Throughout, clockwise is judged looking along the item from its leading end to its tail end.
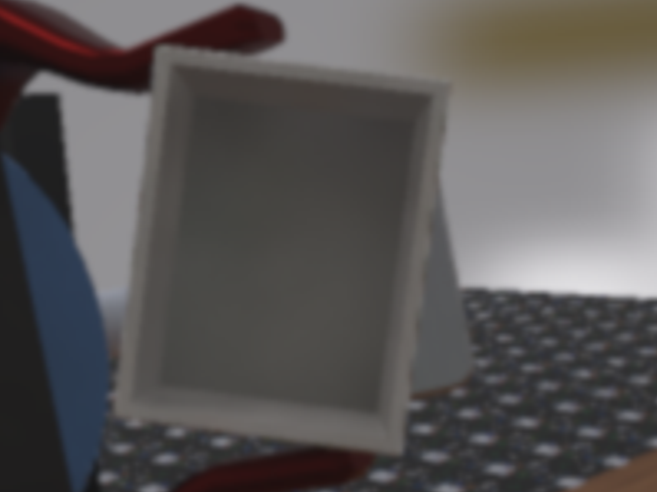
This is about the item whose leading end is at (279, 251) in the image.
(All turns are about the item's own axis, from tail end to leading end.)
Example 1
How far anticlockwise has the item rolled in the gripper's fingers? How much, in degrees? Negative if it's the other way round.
-19

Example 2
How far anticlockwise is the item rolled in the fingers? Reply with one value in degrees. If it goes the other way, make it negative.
-19
